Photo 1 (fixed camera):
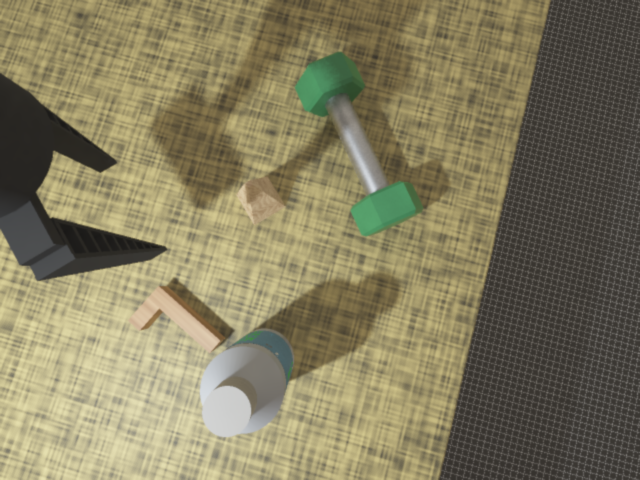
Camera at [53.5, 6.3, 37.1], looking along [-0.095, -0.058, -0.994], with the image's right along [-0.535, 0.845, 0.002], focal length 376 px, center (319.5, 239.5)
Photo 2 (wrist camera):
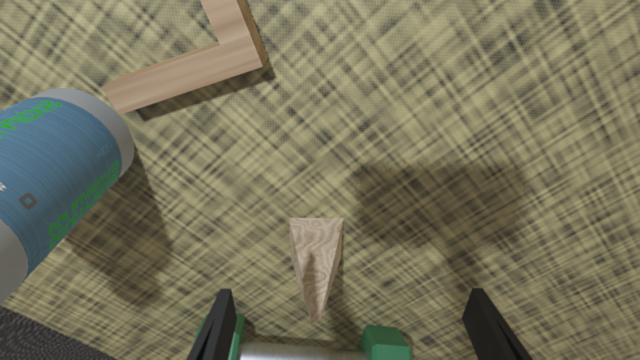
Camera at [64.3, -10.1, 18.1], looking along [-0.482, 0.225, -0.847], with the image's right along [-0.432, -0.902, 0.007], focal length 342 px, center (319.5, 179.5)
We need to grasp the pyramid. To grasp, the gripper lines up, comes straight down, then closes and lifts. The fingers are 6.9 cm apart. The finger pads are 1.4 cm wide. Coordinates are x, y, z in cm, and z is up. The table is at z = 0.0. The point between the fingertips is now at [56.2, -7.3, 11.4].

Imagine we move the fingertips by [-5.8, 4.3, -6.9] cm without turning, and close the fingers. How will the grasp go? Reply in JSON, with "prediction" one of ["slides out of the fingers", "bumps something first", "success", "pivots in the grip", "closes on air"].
{"prediction": "success"}
